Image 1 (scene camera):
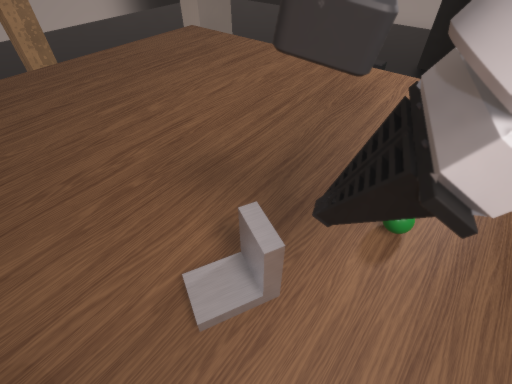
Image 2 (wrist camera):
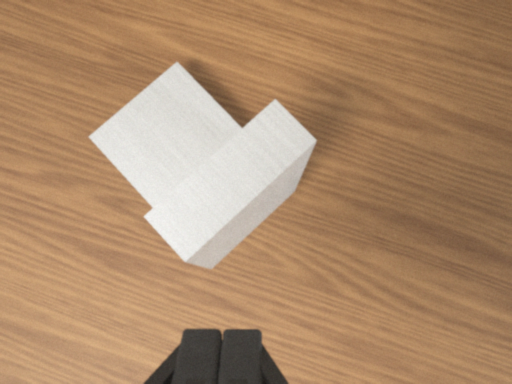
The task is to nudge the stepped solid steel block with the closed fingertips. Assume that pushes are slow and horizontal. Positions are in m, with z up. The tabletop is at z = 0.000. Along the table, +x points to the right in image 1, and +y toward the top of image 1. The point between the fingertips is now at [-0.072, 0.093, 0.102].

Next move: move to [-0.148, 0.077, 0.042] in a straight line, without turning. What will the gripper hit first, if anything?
The stepped solid steel block
